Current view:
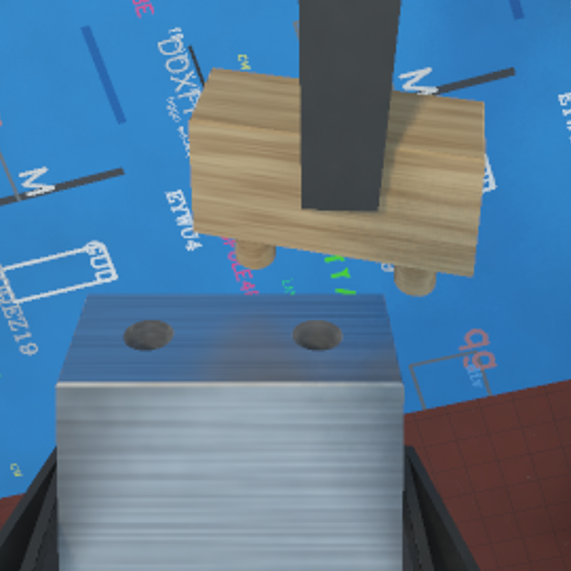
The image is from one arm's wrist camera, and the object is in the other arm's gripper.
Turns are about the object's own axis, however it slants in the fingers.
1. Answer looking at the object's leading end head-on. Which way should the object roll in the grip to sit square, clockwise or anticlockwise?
Clockwise

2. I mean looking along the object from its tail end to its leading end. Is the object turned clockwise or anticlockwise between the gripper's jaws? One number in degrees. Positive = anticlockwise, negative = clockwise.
-9

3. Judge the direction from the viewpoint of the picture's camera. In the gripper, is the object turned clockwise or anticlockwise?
Clockwise
